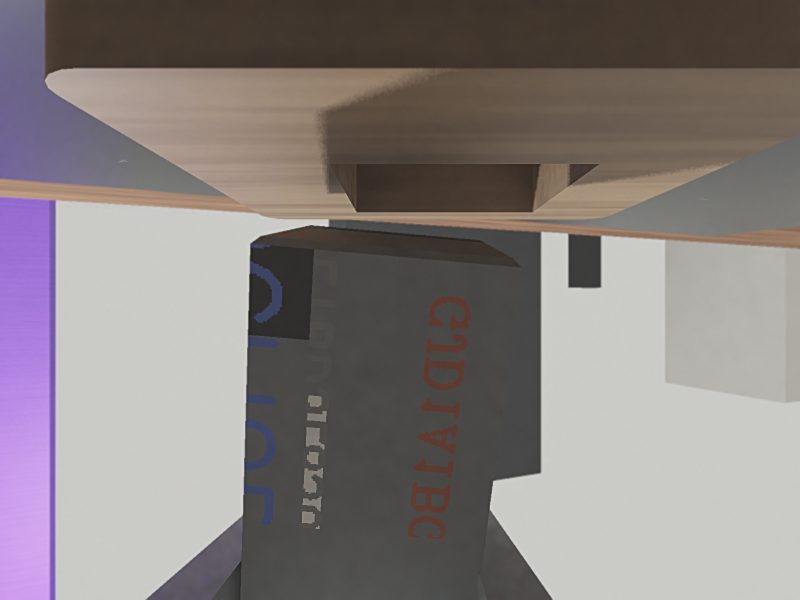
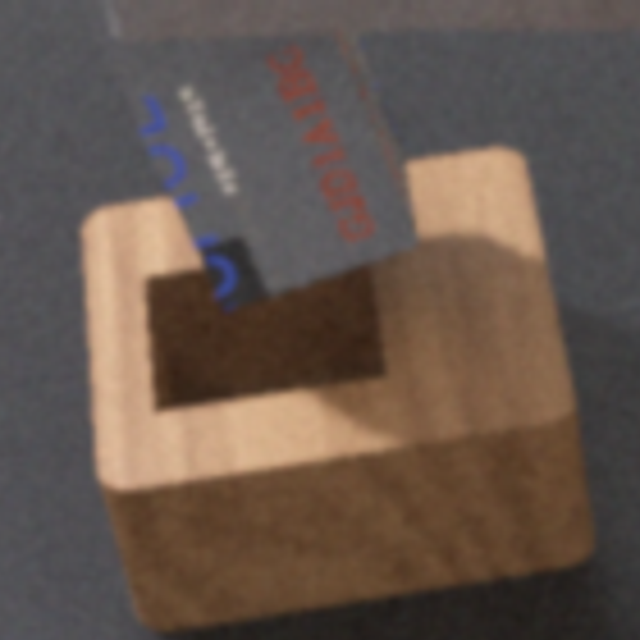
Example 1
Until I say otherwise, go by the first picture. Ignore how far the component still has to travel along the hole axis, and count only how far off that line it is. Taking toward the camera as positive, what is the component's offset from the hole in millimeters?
11.4 mm
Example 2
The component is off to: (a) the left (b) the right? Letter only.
a
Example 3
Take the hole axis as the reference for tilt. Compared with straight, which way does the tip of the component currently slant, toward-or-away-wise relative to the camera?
Toward the camera
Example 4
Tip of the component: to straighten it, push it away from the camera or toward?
Away
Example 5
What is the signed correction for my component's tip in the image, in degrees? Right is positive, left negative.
-5°
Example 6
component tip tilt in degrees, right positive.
5
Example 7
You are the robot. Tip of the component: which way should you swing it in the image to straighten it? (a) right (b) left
b
